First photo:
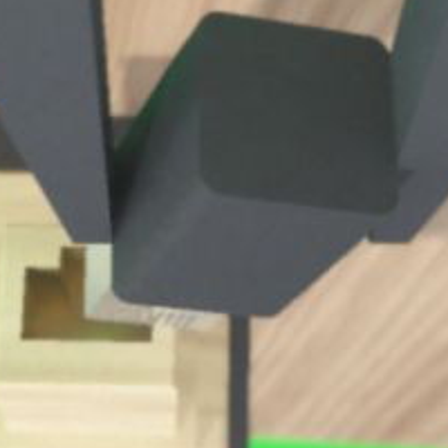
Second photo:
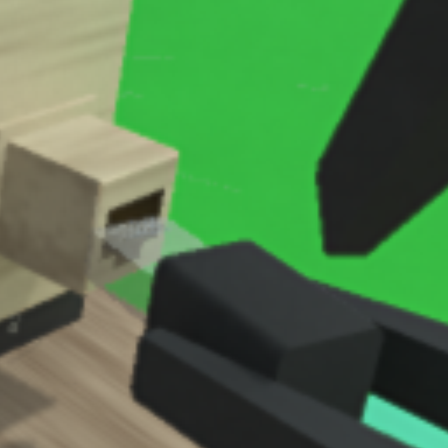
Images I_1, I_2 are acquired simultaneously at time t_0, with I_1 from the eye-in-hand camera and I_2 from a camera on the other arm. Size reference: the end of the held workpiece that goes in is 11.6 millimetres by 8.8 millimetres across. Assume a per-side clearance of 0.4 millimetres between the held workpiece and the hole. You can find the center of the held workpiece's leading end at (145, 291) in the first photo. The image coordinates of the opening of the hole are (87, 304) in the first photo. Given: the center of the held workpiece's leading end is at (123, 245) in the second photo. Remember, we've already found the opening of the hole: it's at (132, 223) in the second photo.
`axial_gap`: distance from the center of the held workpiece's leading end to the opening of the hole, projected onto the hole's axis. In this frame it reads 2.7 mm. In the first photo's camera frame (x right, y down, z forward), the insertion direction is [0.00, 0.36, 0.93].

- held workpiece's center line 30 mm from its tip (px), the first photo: (258, 158)
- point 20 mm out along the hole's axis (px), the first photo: (76, 221)
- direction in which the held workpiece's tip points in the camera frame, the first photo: [-0.30, 0.34, 0.89]
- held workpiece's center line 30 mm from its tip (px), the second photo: (275, 358)
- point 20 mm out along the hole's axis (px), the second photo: (260, 281)
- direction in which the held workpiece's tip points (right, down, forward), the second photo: [-0.47, -0.45, 0.76]
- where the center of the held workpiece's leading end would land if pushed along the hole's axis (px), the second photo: (107, 237)
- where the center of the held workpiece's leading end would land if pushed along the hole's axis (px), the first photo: (146, 301)

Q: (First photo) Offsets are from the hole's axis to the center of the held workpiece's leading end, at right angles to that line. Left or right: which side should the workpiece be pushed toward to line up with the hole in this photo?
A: left

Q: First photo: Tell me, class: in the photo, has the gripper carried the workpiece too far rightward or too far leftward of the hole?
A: It has carried it too far rightward.

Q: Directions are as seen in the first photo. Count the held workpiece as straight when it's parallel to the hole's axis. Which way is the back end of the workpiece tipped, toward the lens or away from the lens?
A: Toward the lens

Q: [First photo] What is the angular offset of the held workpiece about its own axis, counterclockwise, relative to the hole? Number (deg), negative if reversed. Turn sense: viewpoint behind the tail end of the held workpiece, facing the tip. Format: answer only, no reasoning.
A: 1

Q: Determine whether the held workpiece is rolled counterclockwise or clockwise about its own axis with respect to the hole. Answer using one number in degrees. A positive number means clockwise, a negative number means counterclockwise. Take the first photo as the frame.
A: -1

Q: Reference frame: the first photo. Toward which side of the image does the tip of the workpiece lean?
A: Left
